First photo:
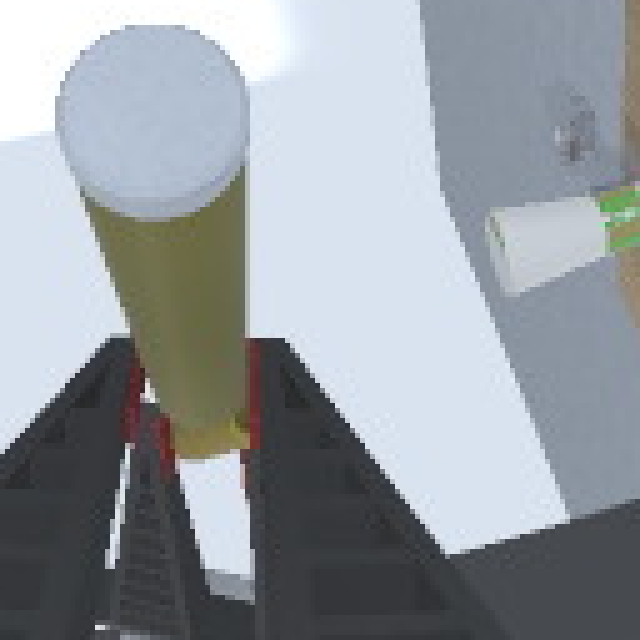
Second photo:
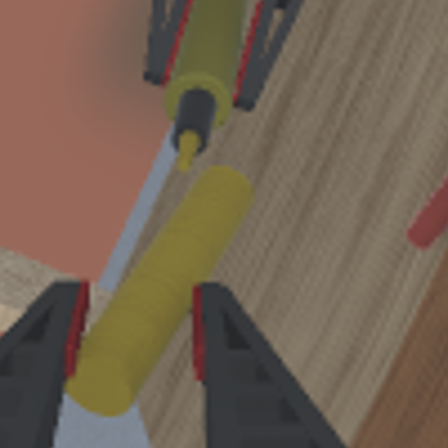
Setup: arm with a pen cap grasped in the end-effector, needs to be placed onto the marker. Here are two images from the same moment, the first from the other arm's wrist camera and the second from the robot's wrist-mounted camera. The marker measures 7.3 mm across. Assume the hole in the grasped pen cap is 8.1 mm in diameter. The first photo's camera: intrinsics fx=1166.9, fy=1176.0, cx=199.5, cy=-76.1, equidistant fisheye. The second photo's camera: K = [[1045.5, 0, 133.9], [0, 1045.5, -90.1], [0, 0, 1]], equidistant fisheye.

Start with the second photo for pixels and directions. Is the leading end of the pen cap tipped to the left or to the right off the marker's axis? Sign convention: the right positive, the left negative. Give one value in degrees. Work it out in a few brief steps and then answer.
Leading end at [225, 191]
50 mm back along its center line: [96, 386]
If it were straight, that would be at [192, 398]
The difference has a component of 96.2 px to the left
At about 7.8 px/mm, that's 96.2 / 7.8 = 12.3 mm
Its rear end leans asin(12.3 / 50) = 14° that way, so its leading end points to the right
=> 14

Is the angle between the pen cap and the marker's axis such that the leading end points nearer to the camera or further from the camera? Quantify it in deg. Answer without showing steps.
Nearer, 3°

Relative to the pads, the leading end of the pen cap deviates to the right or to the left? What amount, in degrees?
Right, 21°
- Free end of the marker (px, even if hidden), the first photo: [205, 414]
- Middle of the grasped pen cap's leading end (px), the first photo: [256, 411]
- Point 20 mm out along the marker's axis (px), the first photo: [209, 435]
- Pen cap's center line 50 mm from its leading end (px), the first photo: [193, 435]
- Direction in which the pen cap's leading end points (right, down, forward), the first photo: [0.20, -0.48, -0.85]
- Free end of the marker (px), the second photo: [183, 166]
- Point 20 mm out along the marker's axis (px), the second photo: [168, 234]
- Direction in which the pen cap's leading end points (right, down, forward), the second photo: [0.40, -0.30, 0.87]
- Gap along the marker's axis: 2.3 mm
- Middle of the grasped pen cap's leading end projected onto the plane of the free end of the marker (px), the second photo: [226, 184]
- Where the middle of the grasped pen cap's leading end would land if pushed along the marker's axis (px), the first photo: [256, 408]

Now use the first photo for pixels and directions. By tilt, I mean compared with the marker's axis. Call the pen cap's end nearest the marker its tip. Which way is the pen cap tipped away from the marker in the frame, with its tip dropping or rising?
dropping
